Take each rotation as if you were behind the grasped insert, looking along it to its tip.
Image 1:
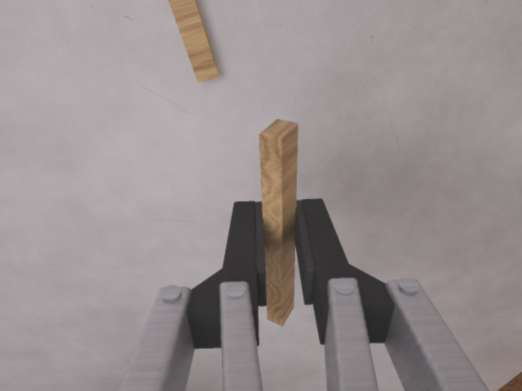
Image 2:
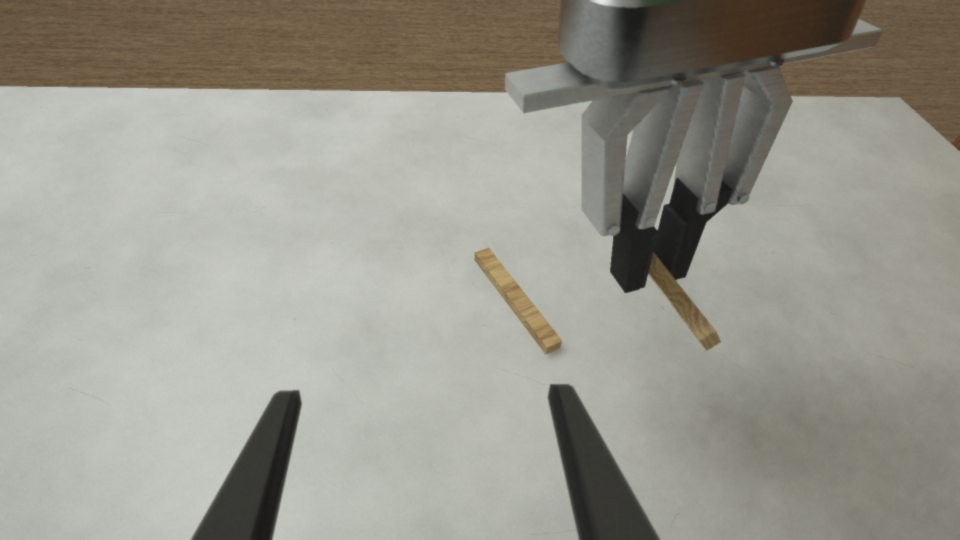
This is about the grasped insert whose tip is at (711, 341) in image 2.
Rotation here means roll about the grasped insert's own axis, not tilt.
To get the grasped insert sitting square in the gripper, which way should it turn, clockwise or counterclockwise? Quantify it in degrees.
counterclockwise, 30.8°
